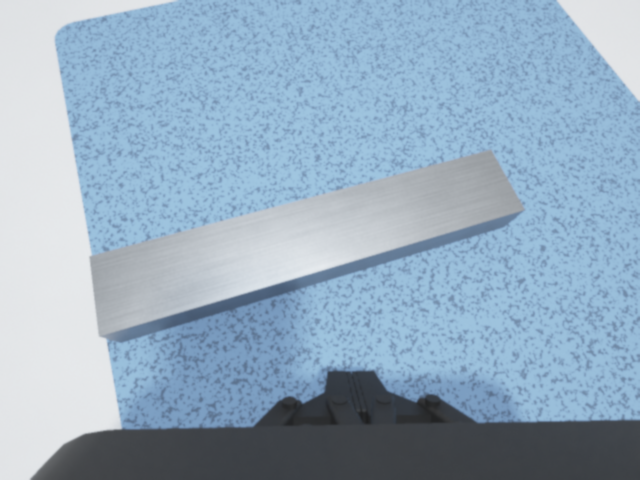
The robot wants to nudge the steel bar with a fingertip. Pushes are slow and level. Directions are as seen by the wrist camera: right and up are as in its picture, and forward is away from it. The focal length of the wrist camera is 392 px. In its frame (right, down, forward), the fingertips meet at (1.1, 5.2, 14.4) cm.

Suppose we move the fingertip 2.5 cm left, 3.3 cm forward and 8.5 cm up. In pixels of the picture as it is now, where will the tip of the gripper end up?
(290, 167)

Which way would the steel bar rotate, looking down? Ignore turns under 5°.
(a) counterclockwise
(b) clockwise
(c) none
b
